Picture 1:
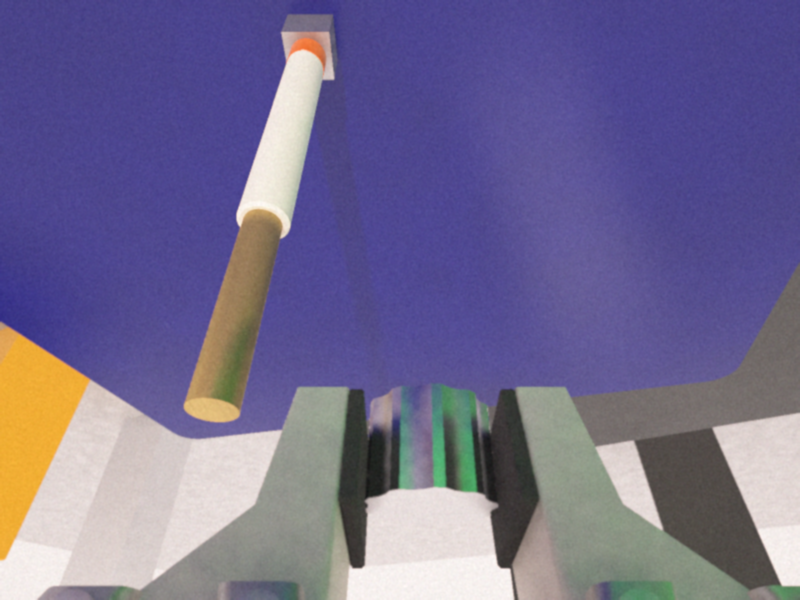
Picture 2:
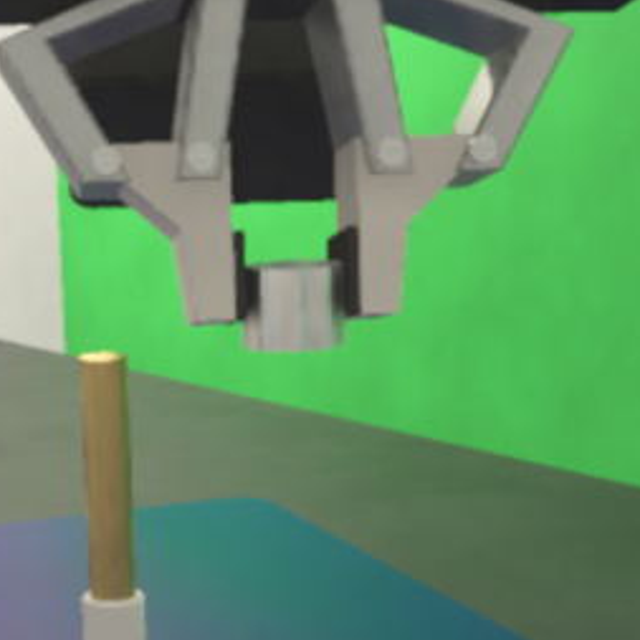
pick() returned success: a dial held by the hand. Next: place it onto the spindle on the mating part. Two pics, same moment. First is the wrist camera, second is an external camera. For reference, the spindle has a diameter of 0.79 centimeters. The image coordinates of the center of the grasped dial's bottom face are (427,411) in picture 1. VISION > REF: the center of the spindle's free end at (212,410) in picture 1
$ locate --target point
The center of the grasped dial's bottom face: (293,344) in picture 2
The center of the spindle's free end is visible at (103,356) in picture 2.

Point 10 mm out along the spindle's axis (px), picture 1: (193,479)
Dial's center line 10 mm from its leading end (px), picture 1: (429,482)
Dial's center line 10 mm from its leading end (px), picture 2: (292,284)
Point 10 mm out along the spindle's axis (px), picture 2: (101,295)
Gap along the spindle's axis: 0.6 mm
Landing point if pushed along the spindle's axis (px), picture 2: (293,348)
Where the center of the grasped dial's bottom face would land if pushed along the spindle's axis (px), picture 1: (427,407)
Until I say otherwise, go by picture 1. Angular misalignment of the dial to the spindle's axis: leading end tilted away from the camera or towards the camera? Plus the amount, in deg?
Towards, 1 degree
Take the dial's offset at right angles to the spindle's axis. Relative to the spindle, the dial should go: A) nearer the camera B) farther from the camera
B
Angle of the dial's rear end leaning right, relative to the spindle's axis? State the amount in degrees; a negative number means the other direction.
-1
